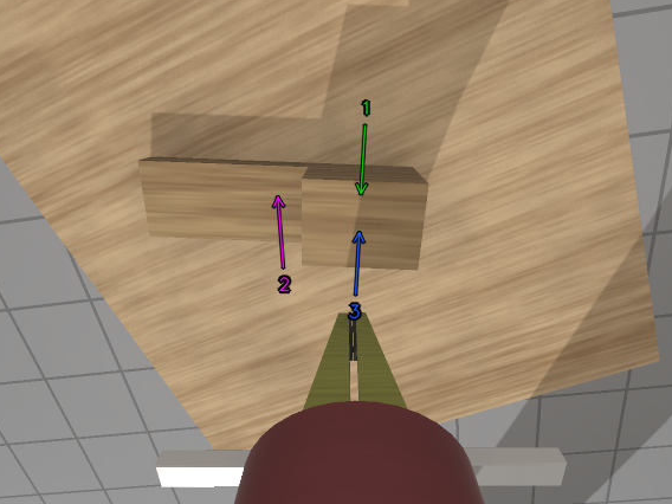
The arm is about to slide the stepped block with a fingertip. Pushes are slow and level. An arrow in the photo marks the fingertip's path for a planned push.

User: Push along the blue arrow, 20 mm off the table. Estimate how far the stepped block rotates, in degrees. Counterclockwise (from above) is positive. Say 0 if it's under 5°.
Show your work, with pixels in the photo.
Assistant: The push goes from (355, 294) to (359, 232).
In the photo, it goes mostly up.
The center of mass is at (314, 208).
The push's line passes right of the center of mass.
Pushing up, right of the center of mass, turns it counterclockwise.
Answer: 14
